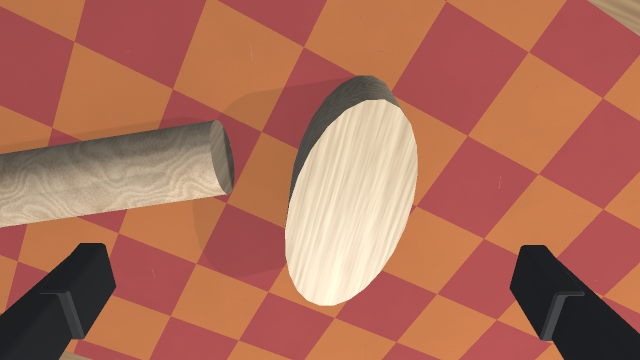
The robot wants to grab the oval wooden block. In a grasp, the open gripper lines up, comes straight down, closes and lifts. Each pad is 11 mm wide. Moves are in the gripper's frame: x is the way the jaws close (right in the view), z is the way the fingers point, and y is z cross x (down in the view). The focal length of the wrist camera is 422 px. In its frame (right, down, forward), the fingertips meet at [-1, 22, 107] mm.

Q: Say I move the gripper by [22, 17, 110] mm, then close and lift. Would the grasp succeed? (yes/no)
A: yes
